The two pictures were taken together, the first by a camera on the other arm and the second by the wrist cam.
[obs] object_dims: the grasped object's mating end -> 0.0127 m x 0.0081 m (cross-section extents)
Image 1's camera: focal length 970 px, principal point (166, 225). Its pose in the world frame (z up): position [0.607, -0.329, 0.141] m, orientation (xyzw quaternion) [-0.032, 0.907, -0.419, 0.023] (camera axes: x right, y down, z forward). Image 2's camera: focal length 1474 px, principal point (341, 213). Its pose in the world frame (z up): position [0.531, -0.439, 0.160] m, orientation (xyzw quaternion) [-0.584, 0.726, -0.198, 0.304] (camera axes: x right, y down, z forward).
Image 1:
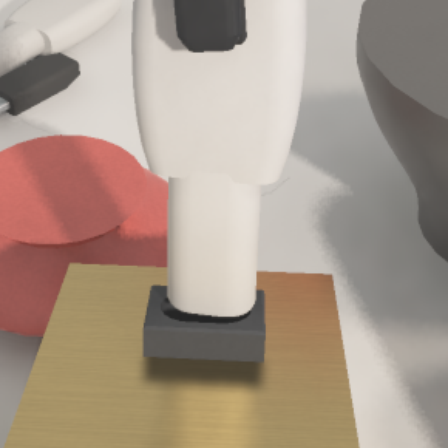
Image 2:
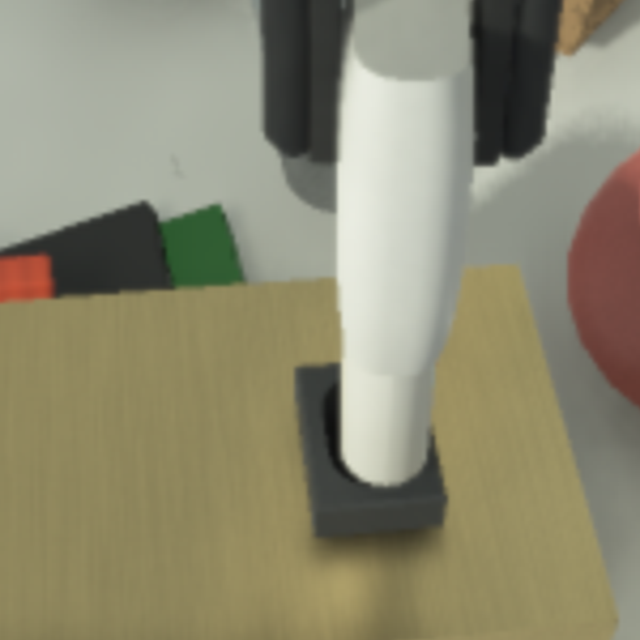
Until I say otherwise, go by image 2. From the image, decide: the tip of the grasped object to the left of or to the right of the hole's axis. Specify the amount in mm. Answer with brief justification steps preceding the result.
Tip at (383, 431), hole at (369, 428)
Gap along the axis ≈ 0.3 mm
Pushed straight in, it lands at (383, 433)
Its miss has a component of 14.9 px to the right
Scale that way ≈ 10.45 px/mm
Offset = 14.9 / 10.45 = 1.4 mm
Answer: 1.4 mm right

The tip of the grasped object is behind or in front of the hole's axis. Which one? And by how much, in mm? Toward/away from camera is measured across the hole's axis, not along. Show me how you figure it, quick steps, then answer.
Image 2: tip at (383, 431), hole at (369, 428)
Image 1: tip at (211, 300), hole at (205, 307)
Let g be the gap along the axis, d the offset away from image 2's camera, and s the offset to the right in image 2
s ≈ 1.4 mm
In image 2 it looks -0.1 mm out along the axis: 0.57 g + 0.82 d - 0.01 s = -0.1
In image 1 it looks 0.9 mm out along the axis: 0.86 g + 0.13 d + 0.49 s = 0.9
Solving: g = 0.3 mm, d = -0.3 mm
Answer: 0.3 mm in front

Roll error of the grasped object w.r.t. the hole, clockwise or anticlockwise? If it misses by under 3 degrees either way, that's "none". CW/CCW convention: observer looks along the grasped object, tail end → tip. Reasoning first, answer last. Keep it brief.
Across its tip, its midline runs from (343, 431) to (424, 431)
Matched to the hole, that would run from (343, 435) to (423, 427)
So it's rolled about 8° clockwise
Answer: clockwise

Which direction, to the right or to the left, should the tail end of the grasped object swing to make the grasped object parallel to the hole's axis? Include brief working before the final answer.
Tip at (383, 431)
50 mm back along its center line: (408, 27)
If it were straight, that would be at (428, 25)
The difference has a component of 20.2 px to the left
At about 14.16 px/mm, that's 20.2 / 14.16 = 1.4 mm
Its tail end leans asin(1.4 / 50) = 2° that way, so its tip points to the right
Answer: right

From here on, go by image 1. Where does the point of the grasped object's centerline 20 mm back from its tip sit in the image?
(214, 173)

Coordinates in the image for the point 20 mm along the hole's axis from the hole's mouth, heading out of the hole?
(209, 178)

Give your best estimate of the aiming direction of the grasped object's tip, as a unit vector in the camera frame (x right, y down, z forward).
[0.00, 0.89, 0.46]

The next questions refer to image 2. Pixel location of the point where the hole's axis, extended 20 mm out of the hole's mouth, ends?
(382, 294)

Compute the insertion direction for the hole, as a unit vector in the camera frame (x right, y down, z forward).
[-0.04, 0.68, 0.73]

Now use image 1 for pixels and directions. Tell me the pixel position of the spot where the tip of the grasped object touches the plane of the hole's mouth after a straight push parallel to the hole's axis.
(211, 302)

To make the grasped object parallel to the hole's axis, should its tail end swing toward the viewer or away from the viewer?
away
